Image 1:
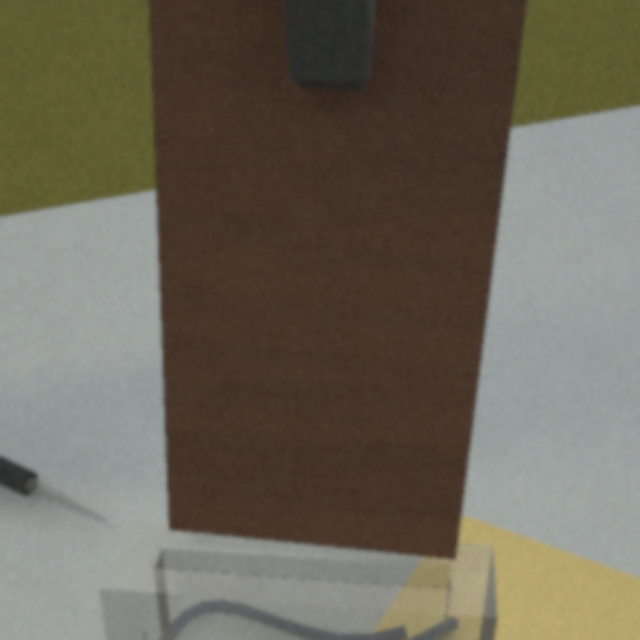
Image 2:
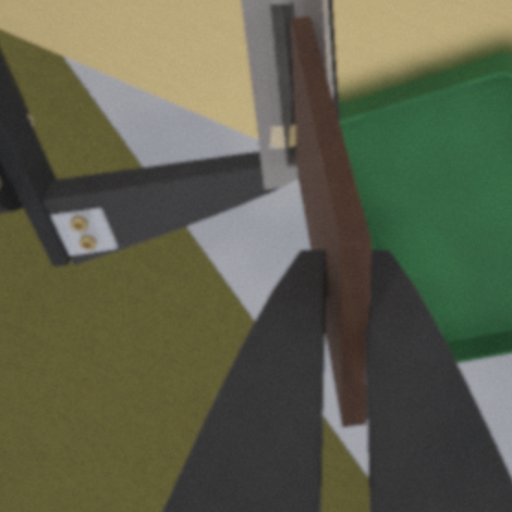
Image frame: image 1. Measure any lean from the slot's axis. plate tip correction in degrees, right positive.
2

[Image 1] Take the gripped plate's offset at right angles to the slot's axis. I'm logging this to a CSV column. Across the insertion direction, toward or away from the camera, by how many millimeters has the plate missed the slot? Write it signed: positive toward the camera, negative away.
-3.4

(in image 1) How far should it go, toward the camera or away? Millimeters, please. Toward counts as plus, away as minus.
+3.4 mm

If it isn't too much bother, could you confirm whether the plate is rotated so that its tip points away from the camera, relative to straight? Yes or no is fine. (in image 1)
No

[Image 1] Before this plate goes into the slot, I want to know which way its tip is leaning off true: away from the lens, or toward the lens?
Toward the lens

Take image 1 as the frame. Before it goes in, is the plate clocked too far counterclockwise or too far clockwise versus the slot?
clockwise

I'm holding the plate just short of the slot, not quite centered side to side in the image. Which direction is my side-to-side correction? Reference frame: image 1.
Leftward.

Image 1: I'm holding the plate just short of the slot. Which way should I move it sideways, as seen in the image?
Left.
